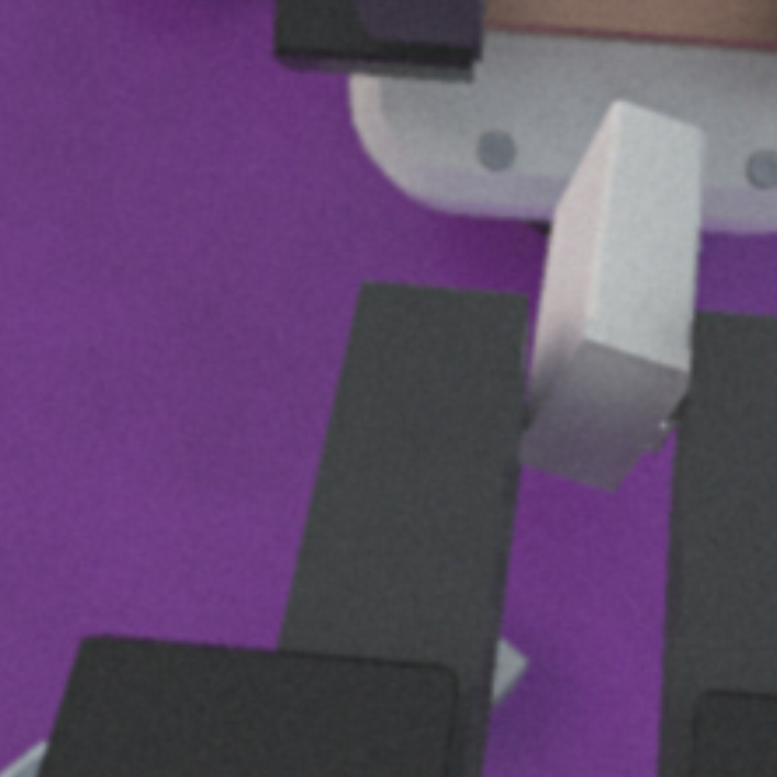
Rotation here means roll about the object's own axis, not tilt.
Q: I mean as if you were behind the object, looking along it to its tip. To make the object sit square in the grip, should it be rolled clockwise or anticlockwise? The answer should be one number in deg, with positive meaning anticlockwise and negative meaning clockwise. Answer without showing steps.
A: 18
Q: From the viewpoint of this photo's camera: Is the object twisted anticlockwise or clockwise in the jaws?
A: clockwise
